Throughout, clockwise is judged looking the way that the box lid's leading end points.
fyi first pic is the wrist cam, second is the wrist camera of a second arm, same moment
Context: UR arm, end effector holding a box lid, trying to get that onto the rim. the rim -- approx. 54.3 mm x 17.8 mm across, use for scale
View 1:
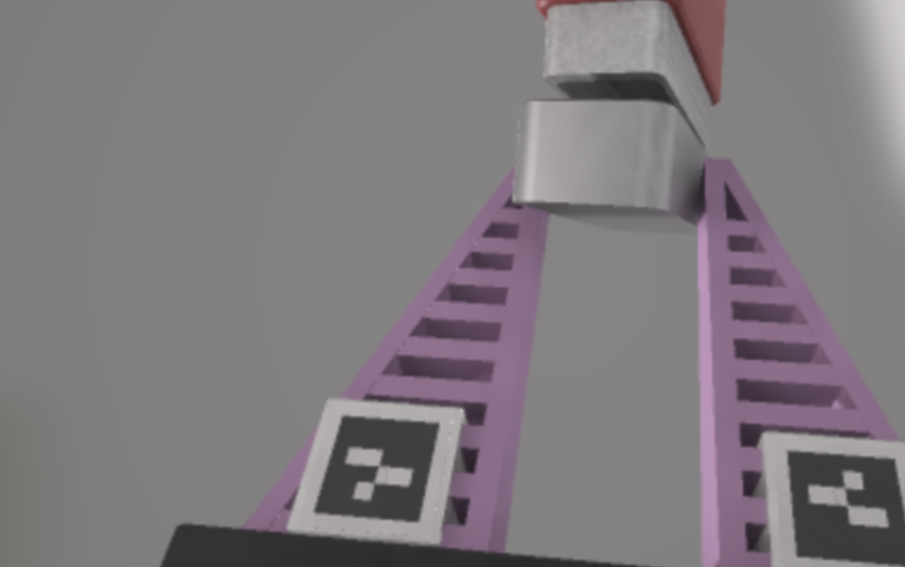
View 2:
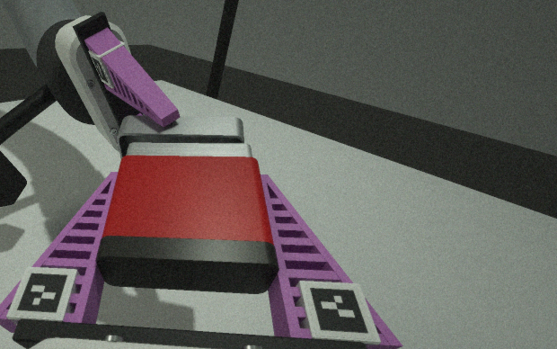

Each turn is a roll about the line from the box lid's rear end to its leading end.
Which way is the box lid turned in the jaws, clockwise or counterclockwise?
counterclockwise
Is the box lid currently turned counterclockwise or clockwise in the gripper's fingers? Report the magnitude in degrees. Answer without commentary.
12.9° counterclockwise
